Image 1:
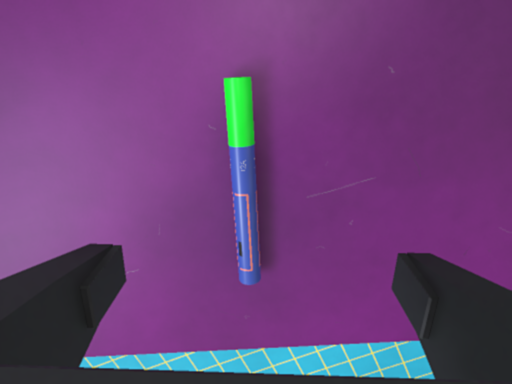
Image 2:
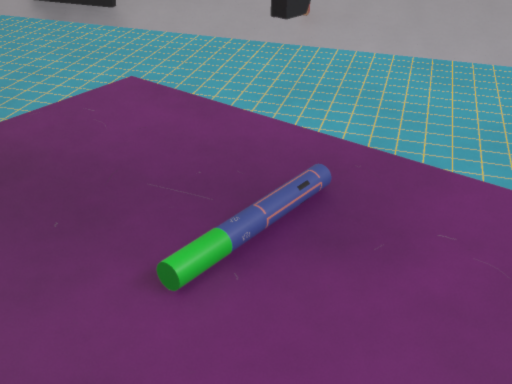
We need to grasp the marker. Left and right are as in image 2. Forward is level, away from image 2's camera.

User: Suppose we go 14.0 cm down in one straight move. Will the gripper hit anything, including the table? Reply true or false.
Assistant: true
